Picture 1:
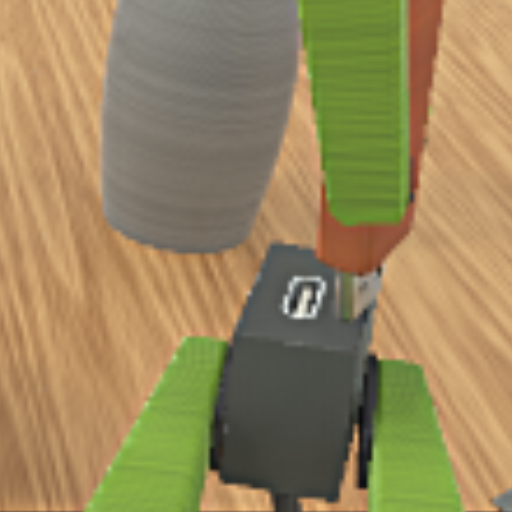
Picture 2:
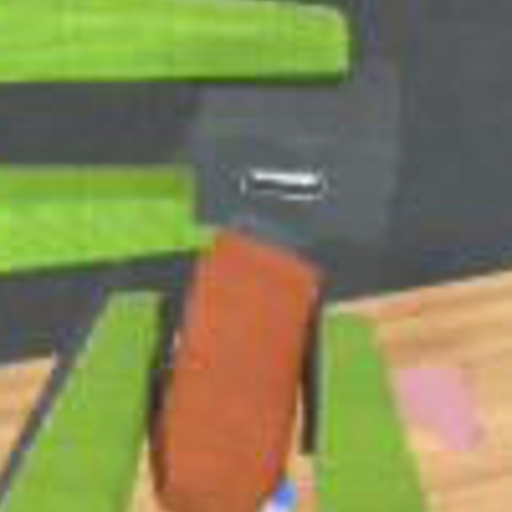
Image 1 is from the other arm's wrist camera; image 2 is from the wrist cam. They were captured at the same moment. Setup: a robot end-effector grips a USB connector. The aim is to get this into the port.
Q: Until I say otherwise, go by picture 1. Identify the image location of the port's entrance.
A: (303, 297)
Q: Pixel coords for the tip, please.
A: (356, 303)
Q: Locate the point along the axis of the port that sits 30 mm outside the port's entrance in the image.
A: (335, 21)
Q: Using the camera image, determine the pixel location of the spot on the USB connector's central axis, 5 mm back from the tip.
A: (361, 262)
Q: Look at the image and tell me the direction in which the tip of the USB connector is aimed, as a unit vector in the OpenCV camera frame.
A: [-0.08, 0.85, 0.51]
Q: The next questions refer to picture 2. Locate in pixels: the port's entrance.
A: (283, 182)
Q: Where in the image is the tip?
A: (268, 228)
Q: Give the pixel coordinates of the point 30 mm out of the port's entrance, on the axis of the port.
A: (269, 367)
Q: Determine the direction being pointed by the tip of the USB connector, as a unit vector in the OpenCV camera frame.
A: [0.13, -0.56, 0.81]
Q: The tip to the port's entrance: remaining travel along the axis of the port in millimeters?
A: 0.9 mm
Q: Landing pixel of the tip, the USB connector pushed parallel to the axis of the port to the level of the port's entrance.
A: (268, 223)
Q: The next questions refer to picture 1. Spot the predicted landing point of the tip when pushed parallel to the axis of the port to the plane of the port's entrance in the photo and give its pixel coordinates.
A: (355, 310)
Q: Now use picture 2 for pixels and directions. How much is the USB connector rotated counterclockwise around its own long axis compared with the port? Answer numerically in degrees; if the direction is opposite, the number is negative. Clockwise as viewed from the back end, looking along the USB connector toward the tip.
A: -17
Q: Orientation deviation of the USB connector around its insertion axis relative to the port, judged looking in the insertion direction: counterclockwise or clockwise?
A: clockwise
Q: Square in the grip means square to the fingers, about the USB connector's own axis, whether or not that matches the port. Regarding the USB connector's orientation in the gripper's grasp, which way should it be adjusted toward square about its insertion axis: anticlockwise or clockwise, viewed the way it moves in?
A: Anticlockwise
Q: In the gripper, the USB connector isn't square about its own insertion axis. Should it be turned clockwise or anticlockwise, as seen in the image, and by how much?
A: anticlockwise, 17°
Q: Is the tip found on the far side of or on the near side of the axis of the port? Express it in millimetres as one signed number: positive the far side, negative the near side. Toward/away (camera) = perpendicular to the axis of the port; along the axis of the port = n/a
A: 5.5
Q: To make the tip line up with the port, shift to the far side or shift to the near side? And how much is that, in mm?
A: near side, 5.5 mm
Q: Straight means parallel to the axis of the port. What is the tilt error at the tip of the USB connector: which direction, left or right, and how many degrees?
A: Right, 4°
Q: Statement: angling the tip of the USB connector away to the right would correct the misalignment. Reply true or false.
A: false
